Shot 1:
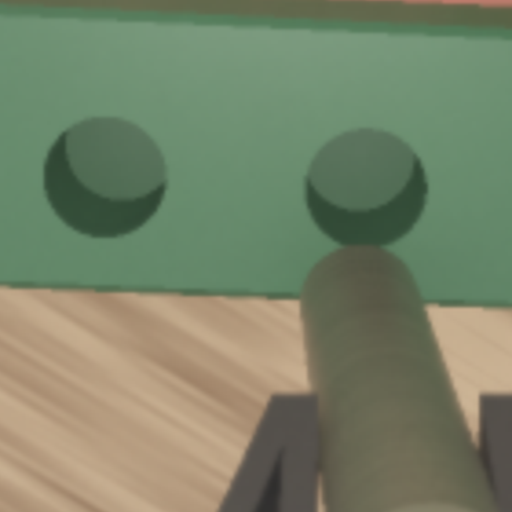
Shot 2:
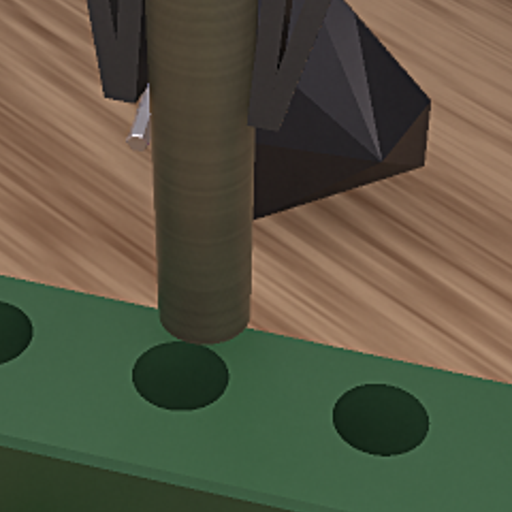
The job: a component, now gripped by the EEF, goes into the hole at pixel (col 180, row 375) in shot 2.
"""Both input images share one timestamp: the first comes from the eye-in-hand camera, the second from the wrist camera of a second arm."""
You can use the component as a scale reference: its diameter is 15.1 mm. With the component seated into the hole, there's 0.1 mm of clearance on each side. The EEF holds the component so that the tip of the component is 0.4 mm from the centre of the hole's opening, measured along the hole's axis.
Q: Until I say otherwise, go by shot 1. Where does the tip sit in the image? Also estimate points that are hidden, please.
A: [359, 303]
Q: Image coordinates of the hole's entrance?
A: [365, 189]
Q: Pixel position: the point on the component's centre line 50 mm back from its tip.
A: [402, 482]
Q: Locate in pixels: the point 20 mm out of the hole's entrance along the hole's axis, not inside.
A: [374, 231]
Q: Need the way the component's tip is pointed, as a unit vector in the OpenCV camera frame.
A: [-0.06, -0.09, 0.99]
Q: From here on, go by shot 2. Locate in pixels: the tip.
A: [204, 313]
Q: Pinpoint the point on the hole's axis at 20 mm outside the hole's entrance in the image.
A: [181, 280]
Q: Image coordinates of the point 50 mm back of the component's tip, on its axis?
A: [202, 38]
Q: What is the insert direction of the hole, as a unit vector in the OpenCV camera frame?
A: [-0.09, 0.63, 0.77]
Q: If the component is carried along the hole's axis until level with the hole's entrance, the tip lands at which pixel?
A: [204, 315]
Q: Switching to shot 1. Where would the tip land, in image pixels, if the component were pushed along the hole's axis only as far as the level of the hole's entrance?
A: [359, 302]
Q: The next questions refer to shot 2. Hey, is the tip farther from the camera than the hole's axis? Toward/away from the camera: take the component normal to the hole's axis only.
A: Yes
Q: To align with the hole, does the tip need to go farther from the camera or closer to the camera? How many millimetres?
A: Closer, 14 mm
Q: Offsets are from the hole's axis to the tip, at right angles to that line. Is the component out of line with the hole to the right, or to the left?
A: right
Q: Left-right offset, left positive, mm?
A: -4 mm
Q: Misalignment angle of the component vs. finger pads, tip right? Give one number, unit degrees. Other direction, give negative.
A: 3
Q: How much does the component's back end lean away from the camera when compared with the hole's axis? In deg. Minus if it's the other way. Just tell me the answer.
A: 1
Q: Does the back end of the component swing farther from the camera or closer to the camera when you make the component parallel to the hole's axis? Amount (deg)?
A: Closer, 1°
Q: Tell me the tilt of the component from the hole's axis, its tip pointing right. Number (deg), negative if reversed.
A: 2
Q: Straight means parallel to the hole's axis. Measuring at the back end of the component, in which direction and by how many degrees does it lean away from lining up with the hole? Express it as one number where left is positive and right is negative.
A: +2°
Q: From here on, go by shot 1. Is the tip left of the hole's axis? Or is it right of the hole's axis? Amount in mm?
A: Left, 3 mm
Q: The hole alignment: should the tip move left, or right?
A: Right
